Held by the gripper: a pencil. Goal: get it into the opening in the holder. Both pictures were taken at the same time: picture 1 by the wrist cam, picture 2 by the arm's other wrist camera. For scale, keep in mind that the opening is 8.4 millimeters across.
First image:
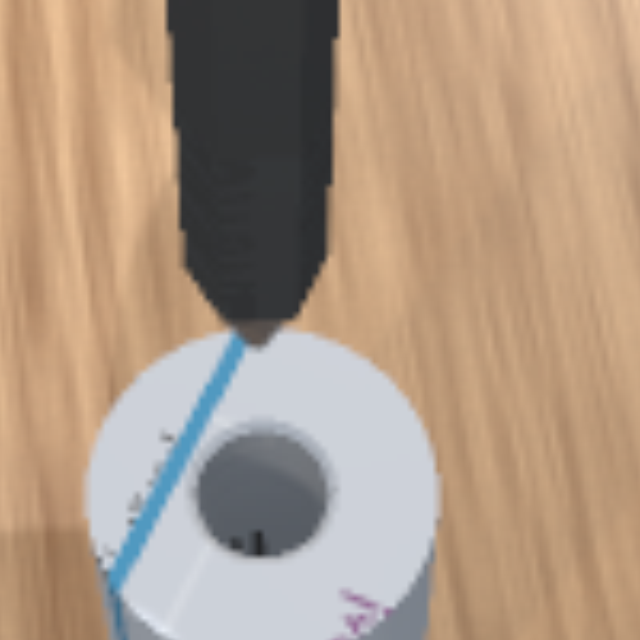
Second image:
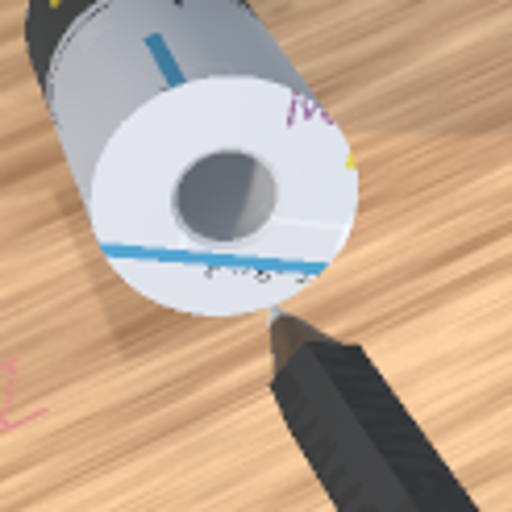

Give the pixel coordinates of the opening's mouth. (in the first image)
[262, 491]
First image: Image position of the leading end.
[256, 346]
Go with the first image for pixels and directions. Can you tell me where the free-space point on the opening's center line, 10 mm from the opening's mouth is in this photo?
[259, 433]
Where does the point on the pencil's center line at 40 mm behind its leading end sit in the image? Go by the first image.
[253, 48]
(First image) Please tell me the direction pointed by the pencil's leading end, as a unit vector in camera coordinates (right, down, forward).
[0.02, 0.48, 0.88]
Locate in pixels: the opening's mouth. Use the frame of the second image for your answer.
[229, 199]
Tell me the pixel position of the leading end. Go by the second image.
[273, 309]
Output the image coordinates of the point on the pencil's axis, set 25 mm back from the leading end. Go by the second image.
[375, 464]
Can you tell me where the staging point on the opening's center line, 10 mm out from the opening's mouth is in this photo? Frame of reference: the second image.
[254, 247]
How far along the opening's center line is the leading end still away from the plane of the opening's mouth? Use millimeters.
21.1 mm
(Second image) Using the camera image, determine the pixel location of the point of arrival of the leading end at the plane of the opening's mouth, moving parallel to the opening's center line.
[217, 203]
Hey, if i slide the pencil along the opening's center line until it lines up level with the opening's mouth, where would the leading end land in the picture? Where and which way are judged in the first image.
[262, 475]
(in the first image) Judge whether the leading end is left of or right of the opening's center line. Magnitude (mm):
Right, 0.1 mm
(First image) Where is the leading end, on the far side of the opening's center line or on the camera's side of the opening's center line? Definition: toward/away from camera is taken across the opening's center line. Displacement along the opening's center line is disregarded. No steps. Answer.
Far side
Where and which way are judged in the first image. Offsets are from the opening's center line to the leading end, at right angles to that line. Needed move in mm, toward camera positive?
1.0 mm
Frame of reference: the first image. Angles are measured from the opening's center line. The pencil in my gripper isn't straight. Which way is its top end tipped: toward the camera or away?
Toward the camera.
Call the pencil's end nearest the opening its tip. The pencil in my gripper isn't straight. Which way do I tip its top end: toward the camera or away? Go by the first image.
Away from the camera.
